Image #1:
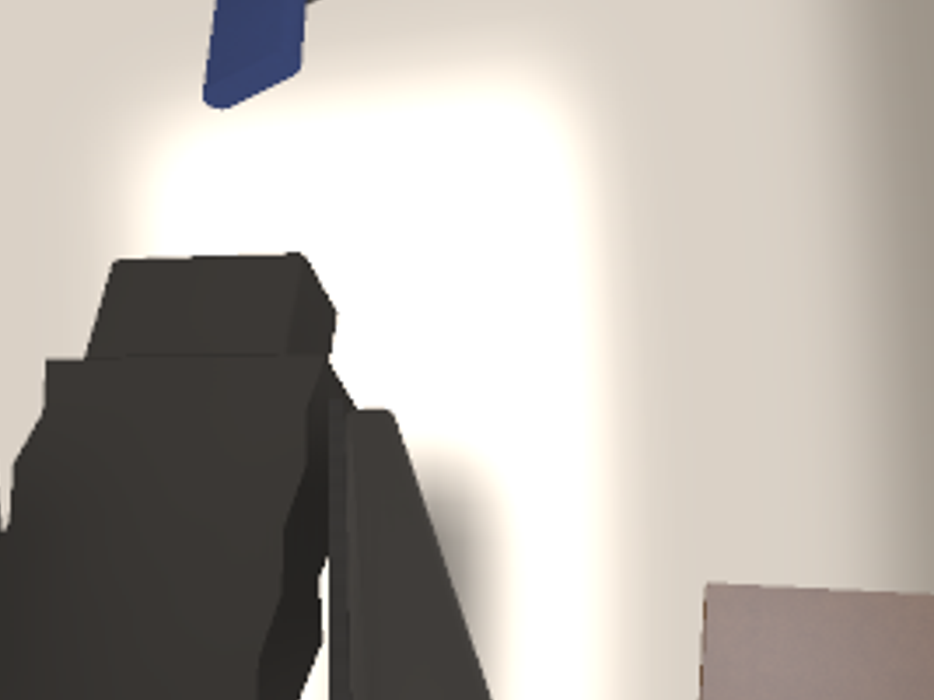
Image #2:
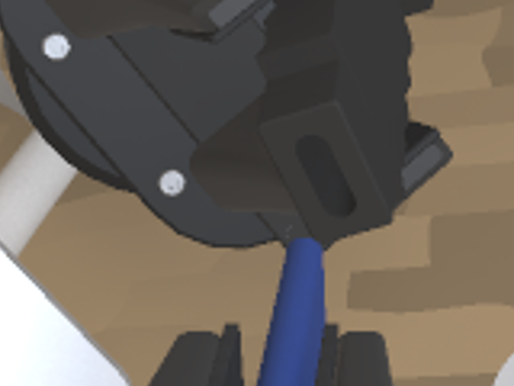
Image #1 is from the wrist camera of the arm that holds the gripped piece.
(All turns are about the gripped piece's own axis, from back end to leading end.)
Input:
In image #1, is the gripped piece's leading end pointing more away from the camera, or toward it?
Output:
Away

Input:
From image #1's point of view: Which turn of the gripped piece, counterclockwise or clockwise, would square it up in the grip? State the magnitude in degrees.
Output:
Clockwise, 16.8°

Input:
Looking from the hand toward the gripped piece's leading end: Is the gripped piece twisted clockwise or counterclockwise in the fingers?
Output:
Counterclockwise

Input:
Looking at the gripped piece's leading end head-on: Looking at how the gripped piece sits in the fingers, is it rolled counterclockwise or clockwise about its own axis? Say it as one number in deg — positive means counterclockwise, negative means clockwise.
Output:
-16.8

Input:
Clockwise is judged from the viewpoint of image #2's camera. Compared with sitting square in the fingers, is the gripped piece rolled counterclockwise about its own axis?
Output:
No
